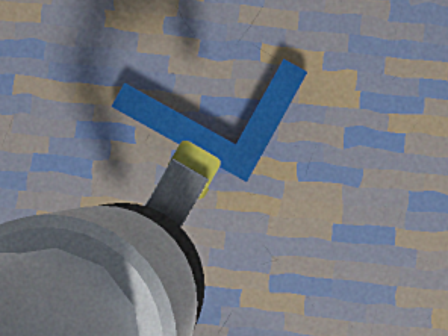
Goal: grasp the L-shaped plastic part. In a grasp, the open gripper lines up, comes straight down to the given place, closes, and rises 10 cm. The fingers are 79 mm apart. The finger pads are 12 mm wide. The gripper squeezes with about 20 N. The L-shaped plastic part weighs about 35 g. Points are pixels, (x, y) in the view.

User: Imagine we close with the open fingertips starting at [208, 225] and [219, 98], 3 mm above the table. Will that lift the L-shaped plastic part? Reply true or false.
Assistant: true
